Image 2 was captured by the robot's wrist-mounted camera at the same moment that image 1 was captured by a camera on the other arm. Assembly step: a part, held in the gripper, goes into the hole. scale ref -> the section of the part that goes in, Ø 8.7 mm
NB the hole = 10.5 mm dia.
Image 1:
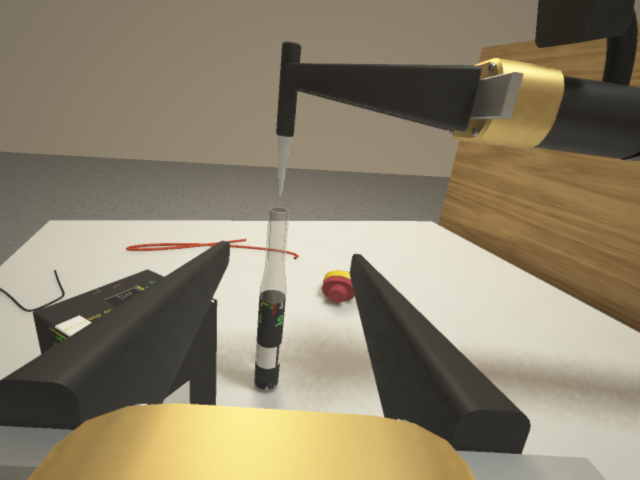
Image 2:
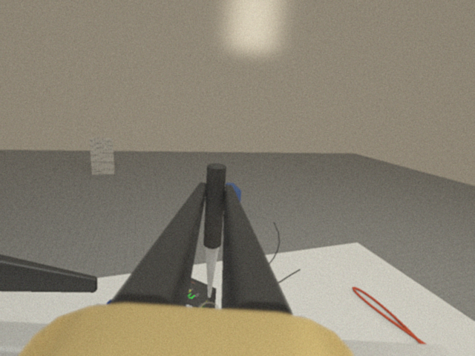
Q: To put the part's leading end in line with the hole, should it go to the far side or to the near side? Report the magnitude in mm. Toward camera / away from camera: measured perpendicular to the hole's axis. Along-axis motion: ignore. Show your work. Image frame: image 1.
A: Image 1: leading end at (280, 195), hole at (279, 209)
Image 2: leading end at (209, 296), hole at (208, 309)
Let g be the gap along the axis, d the offset away from image 1's camera, and s the offset to the right in image 1
s ≈ 0.0 mm
In image 1 it looks 9.7 mm out along the axis: 0.96 g + 0.28 d = 9.7
In image 2 it looks 0.0 mm across the axis (right is positive): 1.0 d + 0.04 s = 0.0
Solving: g = 10.1 mm, d = 0.0 mm
=> 0.0 mm
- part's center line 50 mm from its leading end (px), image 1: (286, 116)
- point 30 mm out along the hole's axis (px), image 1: (282, 165)
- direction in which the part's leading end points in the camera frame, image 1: [-0.11, 0.93, 0.35]
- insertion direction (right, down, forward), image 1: [-0.11, 0.93, 0.35]
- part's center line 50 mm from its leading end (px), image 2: (213, 228)
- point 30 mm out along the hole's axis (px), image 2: (210, 270)
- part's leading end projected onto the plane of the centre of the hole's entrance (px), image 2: (208, 309)
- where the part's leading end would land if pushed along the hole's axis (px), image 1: (279, 209)
